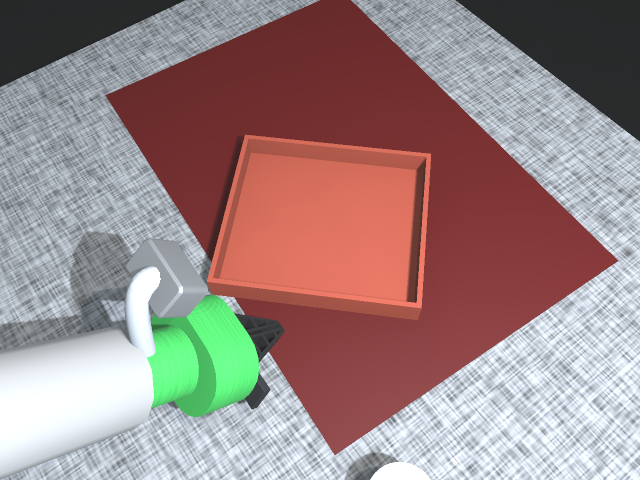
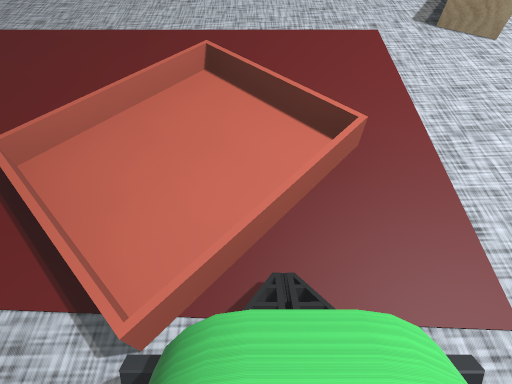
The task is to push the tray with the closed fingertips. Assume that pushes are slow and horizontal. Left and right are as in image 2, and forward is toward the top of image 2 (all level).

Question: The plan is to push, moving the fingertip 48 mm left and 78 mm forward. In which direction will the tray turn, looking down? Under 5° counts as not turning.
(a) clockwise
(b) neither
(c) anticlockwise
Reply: b
